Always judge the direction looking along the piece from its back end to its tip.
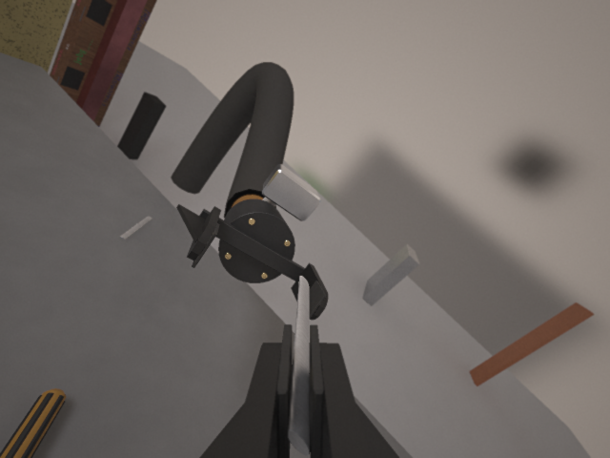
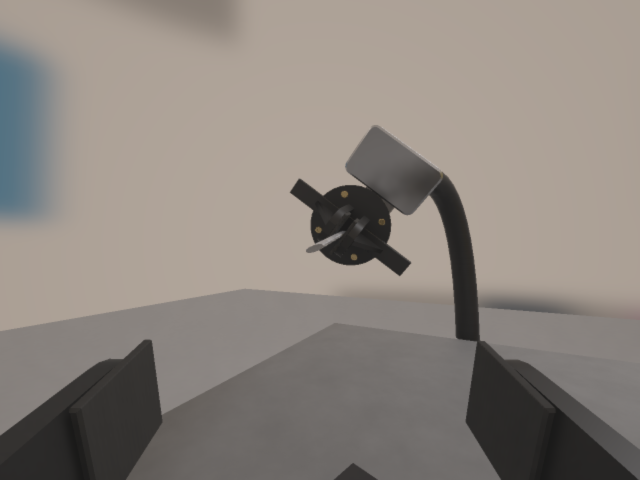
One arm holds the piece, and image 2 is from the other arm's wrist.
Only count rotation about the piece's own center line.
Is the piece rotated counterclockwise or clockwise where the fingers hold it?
counterclockwise
